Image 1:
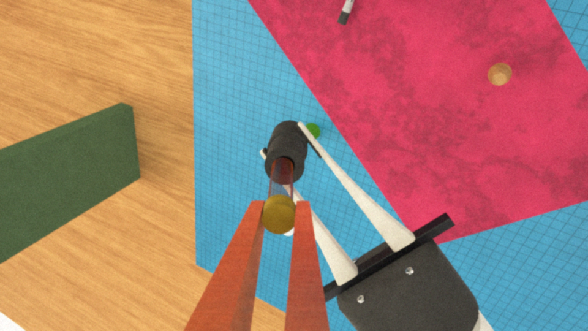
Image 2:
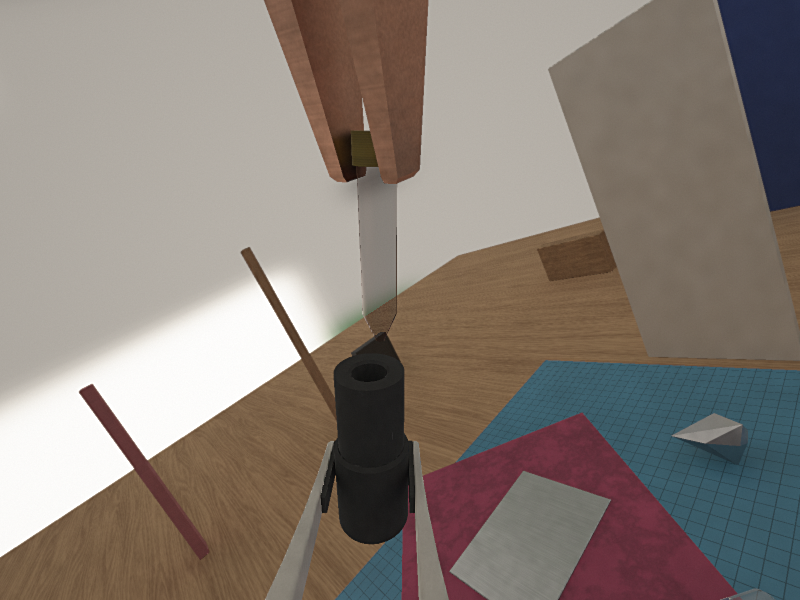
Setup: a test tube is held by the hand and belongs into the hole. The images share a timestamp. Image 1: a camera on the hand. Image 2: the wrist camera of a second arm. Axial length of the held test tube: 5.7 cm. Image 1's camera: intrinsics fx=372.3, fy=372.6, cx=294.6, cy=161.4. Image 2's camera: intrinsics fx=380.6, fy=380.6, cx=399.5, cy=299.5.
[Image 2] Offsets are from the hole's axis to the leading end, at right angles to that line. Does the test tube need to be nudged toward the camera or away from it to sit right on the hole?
Toward it
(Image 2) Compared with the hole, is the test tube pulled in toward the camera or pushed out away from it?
Pushed out
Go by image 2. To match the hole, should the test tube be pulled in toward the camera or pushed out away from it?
Pulled in
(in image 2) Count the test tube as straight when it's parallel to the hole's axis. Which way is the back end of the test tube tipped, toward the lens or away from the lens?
Toward the lens
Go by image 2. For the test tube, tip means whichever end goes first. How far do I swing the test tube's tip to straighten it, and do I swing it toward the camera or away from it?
4°, toward the camera
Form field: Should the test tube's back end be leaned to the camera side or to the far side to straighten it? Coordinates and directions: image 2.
The back end should be leaned 4° to the far side.
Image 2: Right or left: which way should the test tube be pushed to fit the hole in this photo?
It should be pushed to the left.
